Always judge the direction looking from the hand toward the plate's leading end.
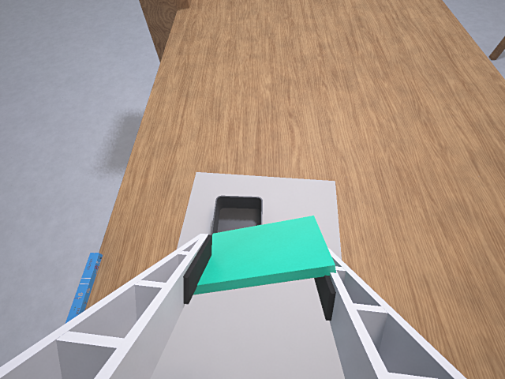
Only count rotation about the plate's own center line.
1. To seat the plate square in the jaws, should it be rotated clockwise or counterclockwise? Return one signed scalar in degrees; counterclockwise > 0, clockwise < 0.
-17

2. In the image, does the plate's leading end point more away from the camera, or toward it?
away

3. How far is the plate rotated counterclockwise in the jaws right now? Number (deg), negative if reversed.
17
